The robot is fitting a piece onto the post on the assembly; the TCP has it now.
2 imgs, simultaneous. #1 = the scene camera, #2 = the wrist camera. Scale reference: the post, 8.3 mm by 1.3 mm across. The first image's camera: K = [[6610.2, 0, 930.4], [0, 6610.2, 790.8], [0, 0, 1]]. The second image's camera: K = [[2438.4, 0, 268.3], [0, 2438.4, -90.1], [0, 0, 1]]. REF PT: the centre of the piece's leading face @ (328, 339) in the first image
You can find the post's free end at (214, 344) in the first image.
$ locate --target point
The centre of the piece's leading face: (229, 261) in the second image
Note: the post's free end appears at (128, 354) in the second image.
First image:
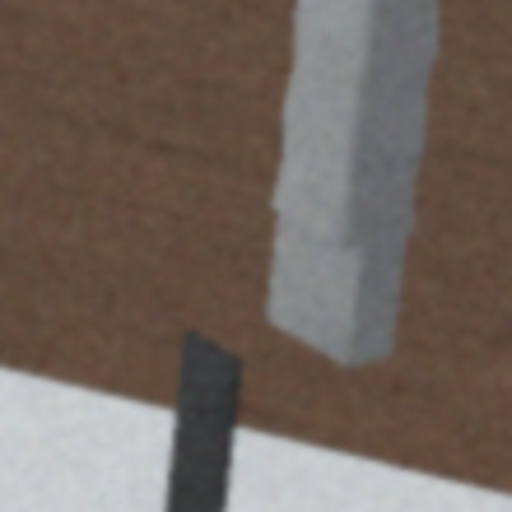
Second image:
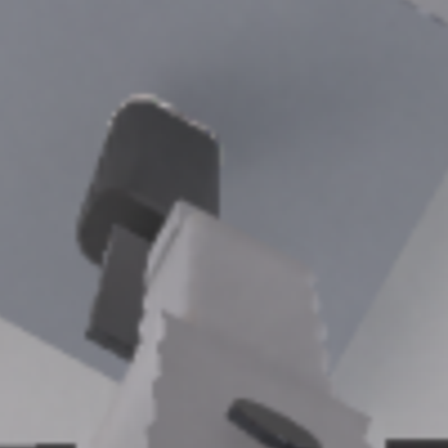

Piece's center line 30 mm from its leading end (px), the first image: (363, 53)
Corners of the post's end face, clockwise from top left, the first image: (183, 329), (194, 327), (244, 360), (234, 362)
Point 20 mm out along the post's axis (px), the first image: (235, 154)
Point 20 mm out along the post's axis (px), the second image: (118, 412)
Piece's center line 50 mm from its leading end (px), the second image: (230, 405)
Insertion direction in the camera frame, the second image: [-0.02, -0.04, 1.00]
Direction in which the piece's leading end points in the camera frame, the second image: [-0.02, -0.04, 1.00]
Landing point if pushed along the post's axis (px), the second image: (229, 261)
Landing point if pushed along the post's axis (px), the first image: (328, 340)
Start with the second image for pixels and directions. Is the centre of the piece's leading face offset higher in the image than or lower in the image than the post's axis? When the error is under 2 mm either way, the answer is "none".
Higher
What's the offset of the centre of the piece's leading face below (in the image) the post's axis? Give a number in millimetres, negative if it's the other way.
-8.1
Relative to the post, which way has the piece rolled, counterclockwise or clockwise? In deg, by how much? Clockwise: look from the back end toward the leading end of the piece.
Counterclockwise, 2°
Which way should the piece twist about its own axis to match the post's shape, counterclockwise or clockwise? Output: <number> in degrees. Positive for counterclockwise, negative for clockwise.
-2
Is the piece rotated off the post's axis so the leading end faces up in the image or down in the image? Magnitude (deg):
0°
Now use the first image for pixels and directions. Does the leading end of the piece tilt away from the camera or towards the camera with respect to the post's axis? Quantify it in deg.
0°
